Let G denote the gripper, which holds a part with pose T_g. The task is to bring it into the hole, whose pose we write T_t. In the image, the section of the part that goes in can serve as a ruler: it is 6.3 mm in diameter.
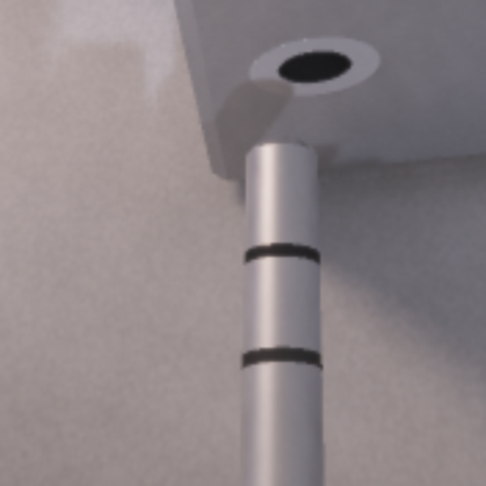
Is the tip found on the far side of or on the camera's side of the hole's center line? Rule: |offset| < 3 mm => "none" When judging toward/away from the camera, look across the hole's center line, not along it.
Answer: none

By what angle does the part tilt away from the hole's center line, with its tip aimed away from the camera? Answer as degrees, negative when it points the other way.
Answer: 0

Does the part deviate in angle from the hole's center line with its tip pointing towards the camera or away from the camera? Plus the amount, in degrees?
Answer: 0 deg

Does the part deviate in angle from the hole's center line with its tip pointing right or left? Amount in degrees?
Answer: 5 deg right

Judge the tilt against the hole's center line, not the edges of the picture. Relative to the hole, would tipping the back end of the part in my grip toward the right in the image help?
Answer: Yes

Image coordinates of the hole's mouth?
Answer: [314, 67]

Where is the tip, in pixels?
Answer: [282, 146]

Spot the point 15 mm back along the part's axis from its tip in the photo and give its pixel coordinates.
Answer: [282, 335]

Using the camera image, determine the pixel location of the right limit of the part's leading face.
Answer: [306, 145]

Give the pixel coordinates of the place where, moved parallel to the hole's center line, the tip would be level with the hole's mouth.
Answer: [274, 62]
